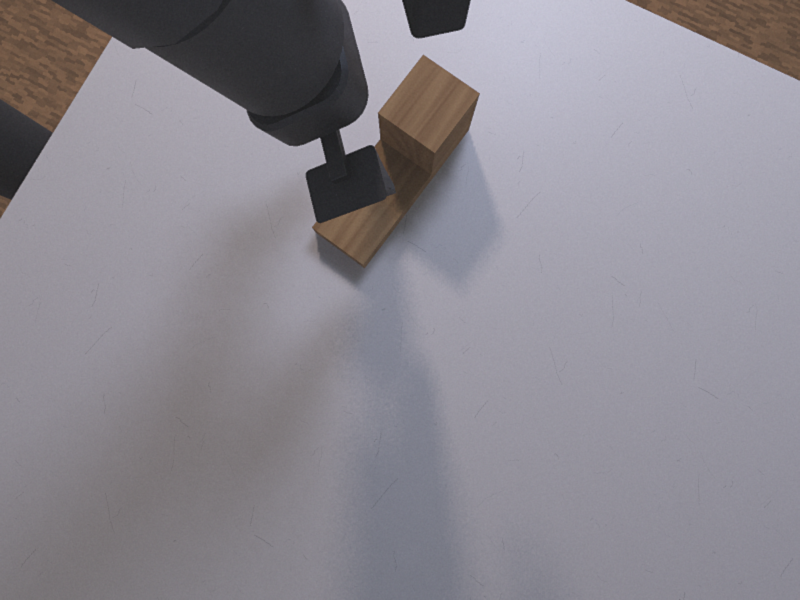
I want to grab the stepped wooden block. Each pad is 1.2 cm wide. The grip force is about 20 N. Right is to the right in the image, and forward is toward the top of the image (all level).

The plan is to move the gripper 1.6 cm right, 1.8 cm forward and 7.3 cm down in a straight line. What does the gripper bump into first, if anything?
The stepped wooden block
